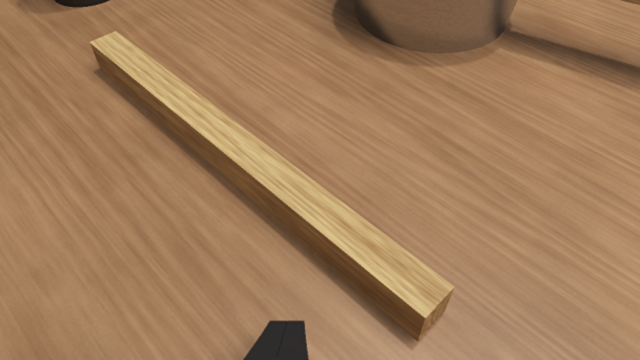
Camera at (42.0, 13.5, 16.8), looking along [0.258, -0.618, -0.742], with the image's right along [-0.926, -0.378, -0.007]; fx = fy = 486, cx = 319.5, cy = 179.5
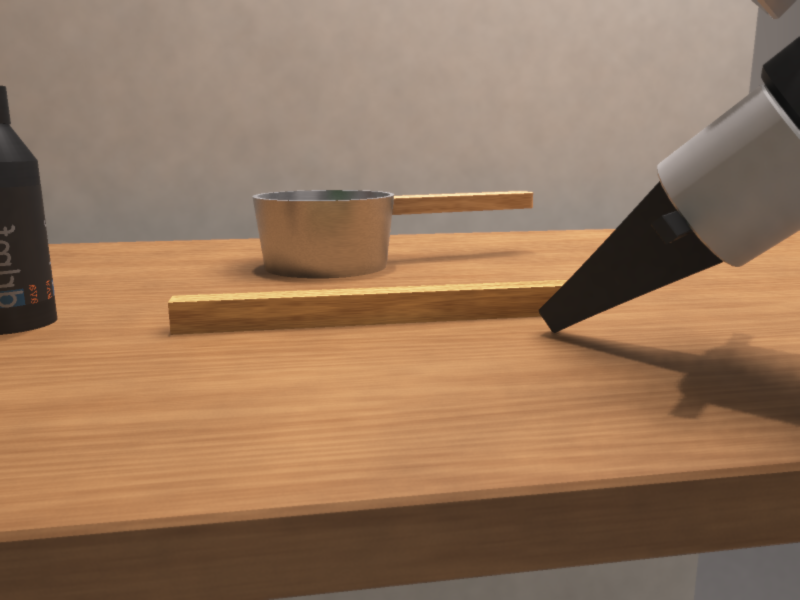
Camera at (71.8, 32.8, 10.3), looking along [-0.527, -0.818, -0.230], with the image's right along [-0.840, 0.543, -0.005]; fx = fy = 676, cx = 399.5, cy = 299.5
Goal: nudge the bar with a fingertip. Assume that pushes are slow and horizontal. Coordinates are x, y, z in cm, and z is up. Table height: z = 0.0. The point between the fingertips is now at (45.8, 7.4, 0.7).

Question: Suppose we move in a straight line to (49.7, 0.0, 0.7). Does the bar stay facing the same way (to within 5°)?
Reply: No.

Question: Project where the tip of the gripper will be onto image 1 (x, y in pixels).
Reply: (278, 164)

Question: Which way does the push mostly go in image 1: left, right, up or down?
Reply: up

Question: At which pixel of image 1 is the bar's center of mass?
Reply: (231, 149)
